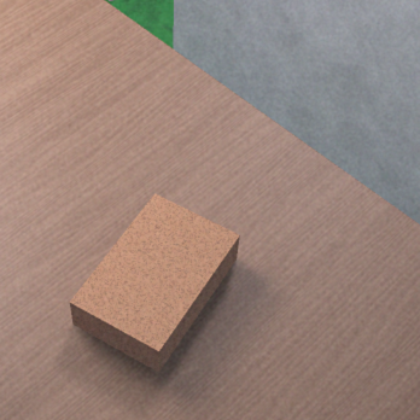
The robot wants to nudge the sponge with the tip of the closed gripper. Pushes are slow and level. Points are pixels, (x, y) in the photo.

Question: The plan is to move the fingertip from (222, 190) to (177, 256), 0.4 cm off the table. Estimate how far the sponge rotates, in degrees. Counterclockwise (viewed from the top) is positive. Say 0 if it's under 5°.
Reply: 0
